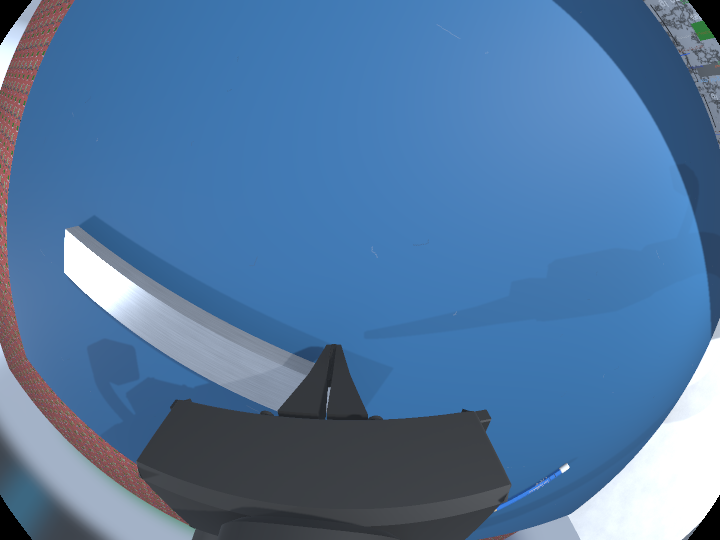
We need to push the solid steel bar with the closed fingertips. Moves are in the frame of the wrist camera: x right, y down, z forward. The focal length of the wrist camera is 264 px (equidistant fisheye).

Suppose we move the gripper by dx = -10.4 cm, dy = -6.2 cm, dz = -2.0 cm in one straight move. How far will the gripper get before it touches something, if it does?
All the way

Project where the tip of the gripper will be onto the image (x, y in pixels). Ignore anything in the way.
(155, 236)

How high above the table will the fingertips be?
0.9 cm
